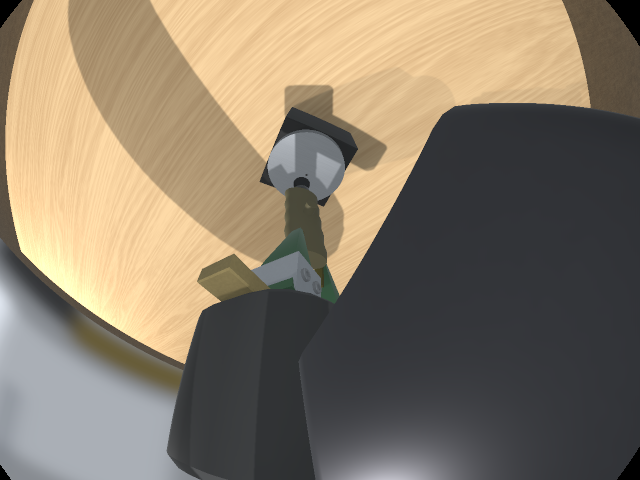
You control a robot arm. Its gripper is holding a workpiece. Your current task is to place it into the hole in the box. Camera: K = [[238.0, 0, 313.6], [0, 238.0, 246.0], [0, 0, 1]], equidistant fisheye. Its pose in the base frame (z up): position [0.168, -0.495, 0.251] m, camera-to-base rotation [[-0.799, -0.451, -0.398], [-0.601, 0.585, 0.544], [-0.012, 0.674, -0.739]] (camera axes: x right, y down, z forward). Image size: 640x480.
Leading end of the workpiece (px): (300, 192)
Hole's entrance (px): (301, 184)
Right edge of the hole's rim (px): (309, 185)
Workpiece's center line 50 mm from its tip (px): (304, 235)
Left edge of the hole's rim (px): (293, 183)
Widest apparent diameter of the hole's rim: 16 px
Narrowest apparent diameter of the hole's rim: 14 px
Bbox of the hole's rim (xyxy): [293, 177, 309, 191]
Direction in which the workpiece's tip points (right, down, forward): [-0.09, -0.70, 0.71]
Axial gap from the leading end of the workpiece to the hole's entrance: 27.7 mm
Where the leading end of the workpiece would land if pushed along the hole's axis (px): (302, 176)
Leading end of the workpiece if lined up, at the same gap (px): (299, 200)
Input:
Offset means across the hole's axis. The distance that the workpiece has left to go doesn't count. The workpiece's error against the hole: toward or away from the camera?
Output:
Toward
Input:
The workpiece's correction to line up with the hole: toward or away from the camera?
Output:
Away
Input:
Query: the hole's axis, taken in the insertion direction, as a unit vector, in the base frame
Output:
[0.00, 0.00, -1.00]
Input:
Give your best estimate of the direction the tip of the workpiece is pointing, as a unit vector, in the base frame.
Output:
[0.10, 0.03, -0.99]
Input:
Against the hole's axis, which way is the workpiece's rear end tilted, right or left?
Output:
Right
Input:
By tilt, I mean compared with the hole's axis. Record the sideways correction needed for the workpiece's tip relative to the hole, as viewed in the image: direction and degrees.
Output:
Right, 6°
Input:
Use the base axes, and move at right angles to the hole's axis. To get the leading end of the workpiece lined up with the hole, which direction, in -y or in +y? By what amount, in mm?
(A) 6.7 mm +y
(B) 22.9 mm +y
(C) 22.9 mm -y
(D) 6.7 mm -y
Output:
A
